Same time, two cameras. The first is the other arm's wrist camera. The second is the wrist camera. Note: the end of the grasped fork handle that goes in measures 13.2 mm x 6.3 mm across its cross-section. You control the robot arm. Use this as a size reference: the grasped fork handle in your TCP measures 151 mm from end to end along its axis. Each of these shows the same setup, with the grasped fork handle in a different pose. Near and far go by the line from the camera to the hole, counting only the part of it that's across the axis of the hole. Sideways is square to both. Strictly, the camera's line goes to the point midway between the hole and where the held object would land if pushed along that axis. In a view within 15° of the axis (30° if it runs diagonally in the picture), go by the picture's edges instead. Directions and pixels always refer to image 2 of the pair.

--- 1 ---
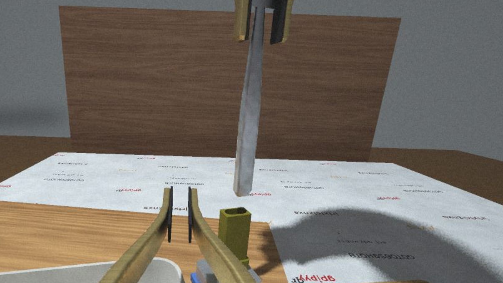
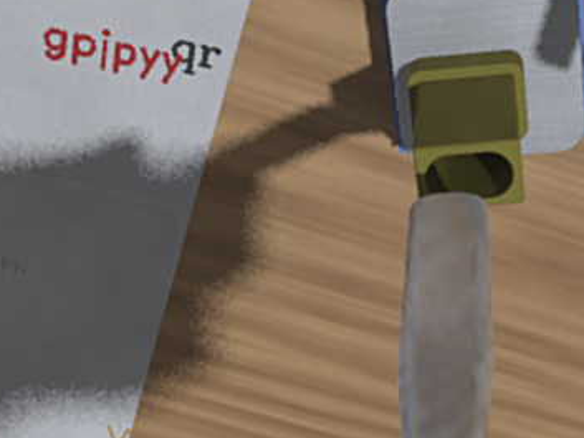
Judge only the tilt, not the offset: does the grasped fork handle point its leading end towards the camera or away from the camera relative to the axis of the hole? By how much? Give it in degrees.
0°

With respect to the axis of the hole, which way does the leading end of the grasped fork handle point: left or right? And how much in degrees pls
0°

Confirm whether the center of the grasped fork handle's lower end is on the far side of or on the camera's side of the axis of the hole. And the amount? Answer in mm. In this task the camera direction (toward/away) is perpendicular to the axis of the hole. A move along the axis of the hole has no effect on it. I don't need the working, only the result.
far side, 0.1 mm

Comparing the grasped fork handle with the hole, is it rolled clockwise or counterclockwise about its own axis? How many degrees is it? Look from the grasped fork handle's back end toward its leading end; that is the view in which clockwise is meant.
clockwise, 2°

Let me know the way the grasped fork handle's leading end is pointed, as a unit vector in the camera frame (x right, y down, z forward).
[-0.01, -0.51, 0.86]

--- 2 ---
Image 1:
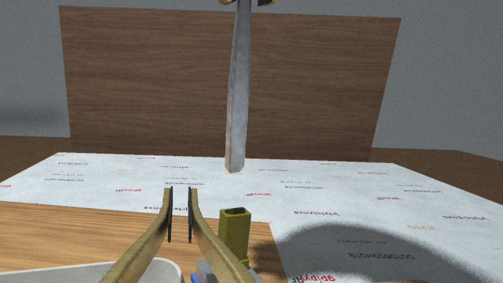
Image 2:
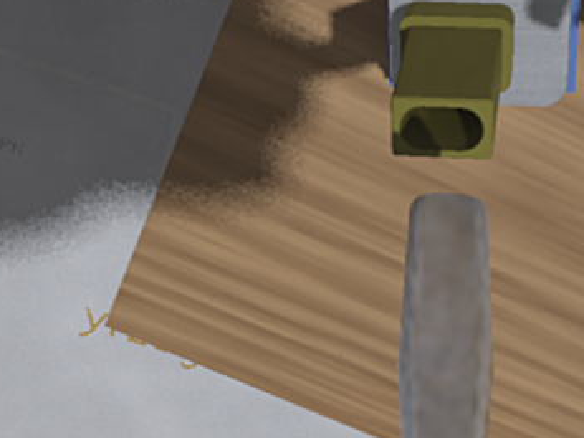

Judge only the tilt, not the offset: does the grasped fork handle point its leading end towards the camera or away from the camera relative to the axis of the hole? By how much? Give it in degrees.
away, 5°

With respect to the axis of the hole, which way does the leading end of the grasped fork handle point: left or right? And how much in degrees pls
left, 3°

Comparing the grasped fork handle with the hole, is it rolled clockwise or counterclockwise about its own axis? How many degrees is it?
clockwise, 3°

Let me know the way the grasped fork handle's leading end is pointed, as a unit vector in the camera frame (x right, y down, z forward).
[-0.01, -0.51, 0.86]

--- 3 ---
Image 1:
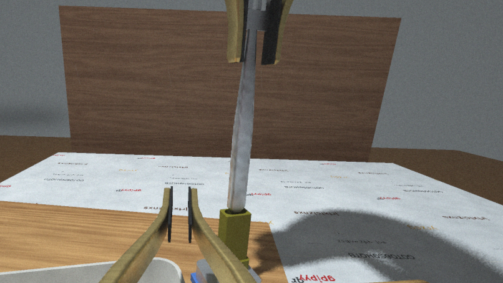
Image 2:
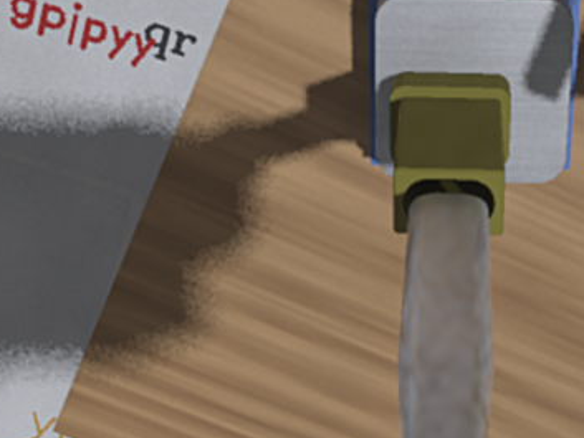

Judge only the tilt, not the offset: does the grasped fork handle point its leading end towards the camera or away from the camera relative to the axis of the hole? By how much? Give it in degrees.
0°

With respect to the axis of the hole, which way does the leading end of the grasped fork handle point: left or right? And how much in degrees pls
0°

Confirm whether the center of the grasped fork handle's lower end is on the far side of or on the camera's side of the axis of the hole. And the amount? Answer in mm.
0.0 mm

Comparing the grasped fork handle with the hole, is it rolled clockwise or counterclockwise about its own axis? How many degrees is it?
0°

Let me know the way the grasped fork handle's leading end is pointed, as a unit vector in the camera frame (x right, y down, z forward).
[-0.01, -0.51, 0.86]

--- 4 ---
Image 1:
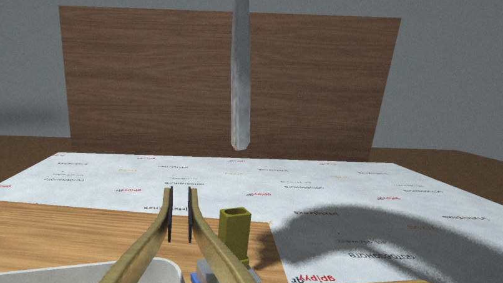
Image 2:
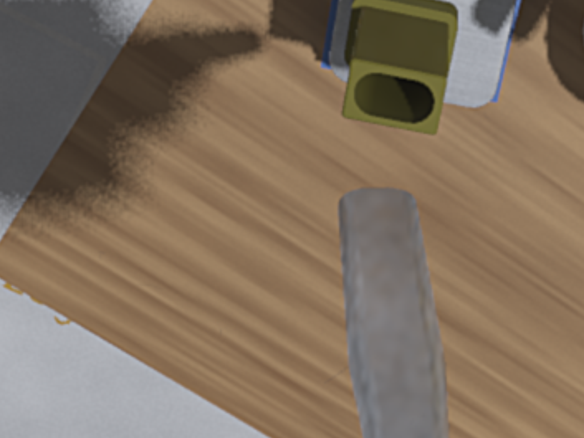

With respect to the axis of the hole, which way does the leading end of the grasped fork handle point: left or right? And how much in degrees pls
left, 6°

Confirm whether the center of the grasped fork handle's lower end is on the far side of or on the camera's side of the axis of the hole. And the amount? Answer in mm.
far side, 2.5 mm

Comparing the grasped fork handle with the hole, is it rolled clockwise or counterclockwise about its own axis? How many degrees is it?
counterclockwise, 10°

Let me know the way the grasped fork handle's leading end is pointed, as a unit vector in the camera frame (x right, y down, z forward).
[-0.11, -0.52, 0.85]

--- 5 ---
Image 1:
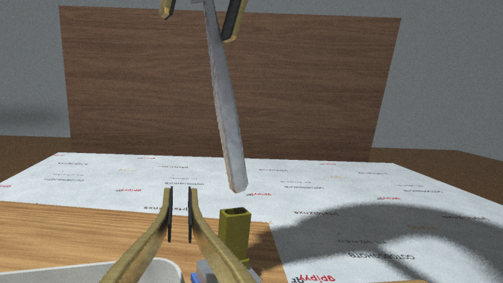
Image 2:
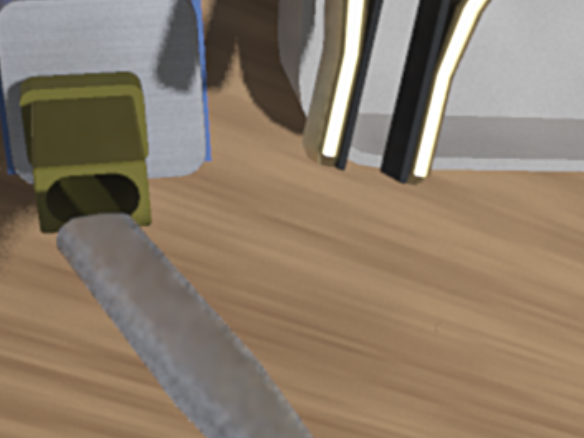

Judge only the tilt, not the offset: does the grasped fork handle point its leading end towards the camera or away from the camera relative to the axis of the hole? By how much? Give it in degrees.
towards, 1°

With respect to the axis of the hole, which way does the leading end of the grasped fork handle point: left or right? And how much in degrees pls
left, 15°

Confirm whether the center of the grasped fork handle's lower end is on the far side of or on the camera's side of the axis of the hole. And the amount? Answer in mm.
camera's side, 1.4 mm

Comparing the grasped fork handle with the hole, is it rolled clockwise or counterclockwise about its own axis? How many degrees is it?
0°

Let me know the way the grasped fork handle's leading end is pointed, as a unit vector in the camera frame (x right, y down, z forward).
[-0.49, -0.45, 0.74]

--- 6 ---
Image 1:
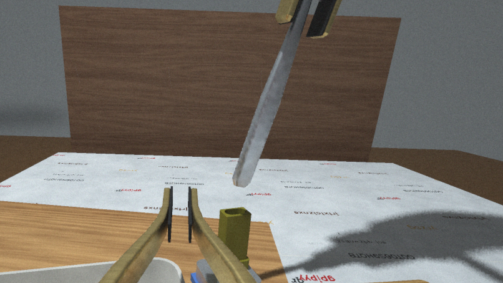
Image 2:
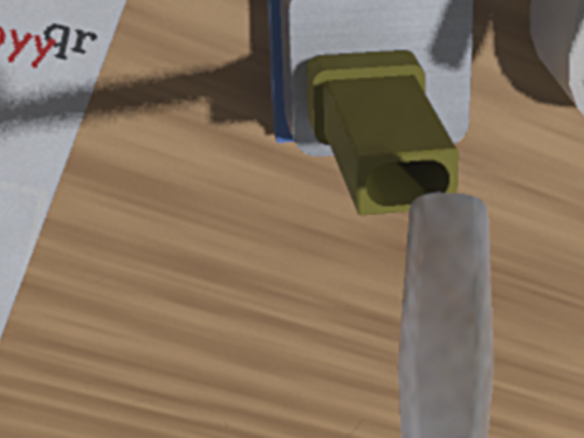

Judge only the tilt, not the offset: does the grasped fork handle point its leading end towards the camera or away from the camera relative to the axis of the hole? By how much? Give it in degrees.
away, 9°

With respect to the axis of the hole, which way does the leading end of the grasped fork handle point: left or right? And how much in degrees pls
right, 11°

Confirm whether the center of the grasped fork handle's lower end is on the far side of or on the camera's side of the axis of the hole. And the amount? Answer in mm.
camera's side, 4.4 mm

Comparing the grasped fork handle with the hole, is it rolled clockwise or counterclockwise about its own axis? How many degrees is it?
0°

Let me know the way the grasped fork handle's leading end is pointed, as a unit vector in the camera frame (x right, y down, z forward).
[-0.01, -0.51, 0.86]
